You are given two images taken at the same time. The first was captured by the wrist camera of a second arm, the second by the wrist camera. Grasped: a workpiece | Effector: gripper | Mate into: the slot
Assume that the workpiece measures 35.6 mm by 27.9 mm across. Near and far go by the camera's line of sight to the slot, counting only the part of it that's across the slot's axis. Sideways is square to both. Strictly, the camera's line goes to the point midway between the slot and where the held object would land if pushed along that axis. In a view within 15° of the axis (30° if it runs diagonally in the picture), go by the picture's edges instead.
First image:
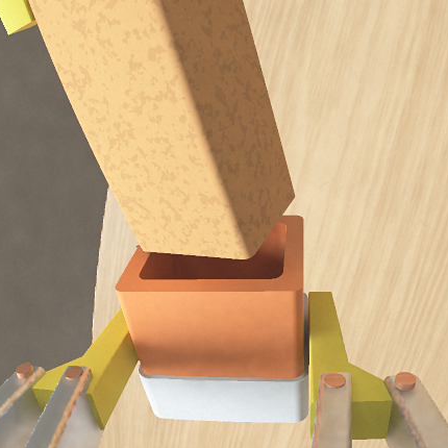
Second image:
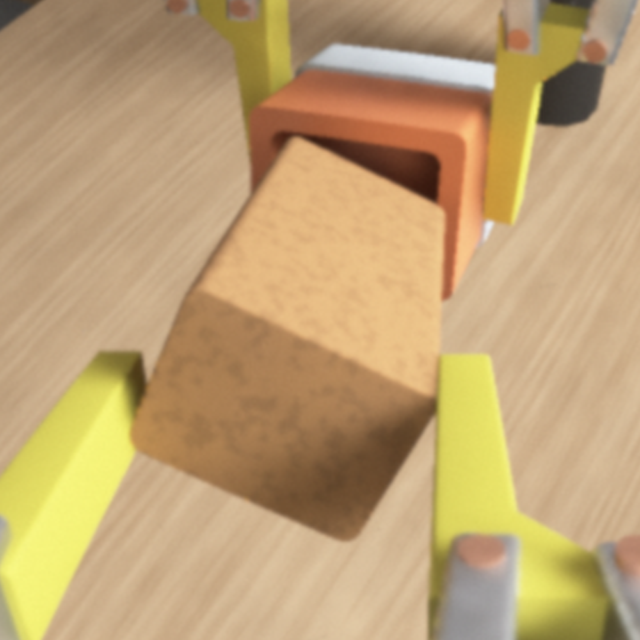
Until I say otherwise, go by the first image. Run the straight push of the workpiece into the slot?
Not yet. Tilt the workpiece's back end 13 degrees right and 3 degrees away from the camera, pivoting on its leading end. Turn it 23 degrees counterclockwise, as seen from its back end. Shift the workpiece 1 mm left and 3 mm towards the camera. Then guide it straight in.
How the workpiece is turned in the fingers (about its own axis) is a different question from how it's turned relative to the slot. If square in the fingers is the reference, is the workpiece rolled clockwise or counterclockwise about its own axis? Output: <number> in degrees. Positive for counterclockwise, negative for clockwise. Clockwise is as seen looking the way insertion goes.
-28
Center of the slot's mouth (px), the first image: (216, 248)
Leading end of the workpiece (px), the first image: (217, 222)
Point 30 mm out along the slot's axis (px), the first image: (204, 138)
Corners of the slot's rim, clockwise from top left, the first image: (165, 225), (286, 222), (282, 279), (135, 280)
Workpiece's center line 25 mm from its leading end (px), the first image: (184, 137)
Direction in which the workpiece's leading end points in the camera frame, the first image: [0.21, 0.70, 0.68]
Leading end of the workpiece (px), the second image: (339, 229)
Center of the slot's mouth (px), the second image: (351, 204)
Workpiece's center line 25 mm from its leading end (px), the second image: (324, 276)
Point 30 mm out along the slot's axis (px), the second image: (300, 268)
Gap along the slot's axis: 6 mm
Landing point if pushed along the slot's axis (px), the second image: (349, 217)
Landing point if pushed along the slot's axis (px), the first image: (219, 242)
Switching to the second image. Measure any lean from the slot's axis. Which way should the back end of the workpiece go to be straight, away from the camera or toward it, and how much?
Away from the camera, 12 degrees.
